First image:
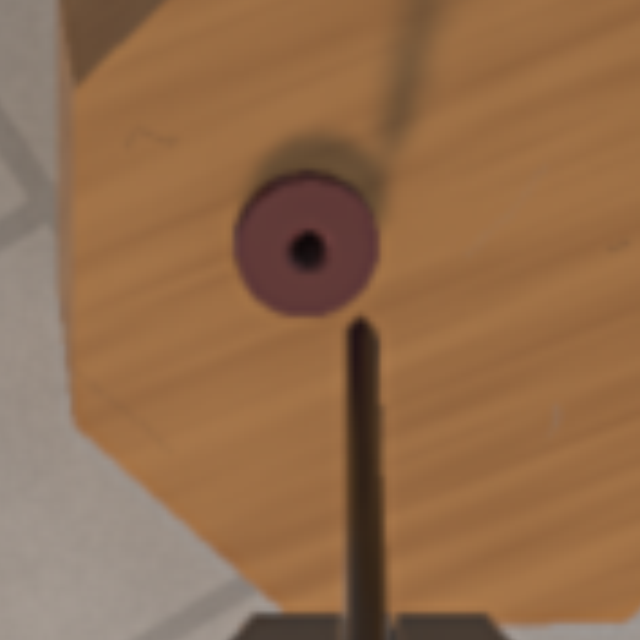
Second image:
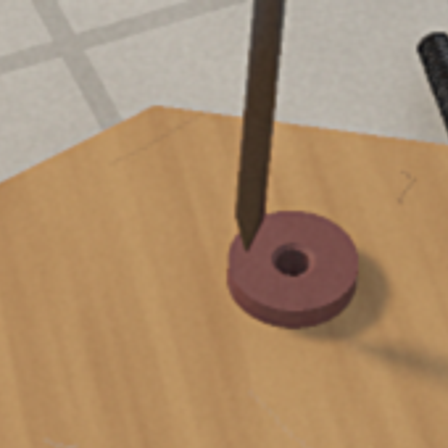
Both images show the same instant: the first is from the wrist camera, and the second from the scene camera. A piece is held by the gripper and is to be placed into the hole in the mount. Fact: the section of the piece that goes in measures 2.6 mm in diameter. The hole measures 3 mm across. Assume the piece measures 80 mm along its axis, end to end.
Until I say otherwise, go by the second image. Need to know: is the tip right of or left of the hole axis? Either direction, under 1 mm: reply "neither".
Left
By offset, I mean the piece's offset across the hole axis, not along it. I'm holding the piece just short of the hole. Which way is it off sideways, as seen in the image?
Left.
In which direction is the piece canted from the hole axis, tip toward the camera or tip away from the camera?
Toward
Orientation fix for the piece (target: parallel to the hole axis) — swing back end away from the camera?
No
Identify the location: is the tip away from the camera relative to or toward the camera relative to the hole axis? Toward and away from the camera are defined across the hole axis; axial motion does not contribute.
Toward
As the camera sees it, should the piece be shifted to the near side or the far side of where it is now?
the far side
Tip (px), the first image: (360, 317)
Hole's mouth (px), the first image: (308, 250)
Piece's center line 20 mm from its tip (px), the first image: (363, 427)
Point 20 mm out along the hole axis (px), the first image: (346, 355)
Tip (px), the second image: (246, 250)
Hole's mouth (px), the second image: (293, 259)
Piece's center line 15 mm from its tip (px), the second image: (259, 105)
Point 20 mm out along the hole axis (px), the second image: (307, 92)
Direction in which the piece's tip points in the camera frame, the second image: [-0.02, 0.64, 0.77]
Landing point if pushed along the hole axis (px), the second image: (244, 285)
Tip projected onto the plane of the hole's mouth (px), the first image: (351, 294)
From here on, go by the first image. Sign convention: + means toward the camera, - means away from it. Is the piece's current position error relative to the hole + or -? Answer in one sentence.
The error is -.
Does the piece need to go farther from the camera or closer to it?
Closer to the camera, by 5 mm.
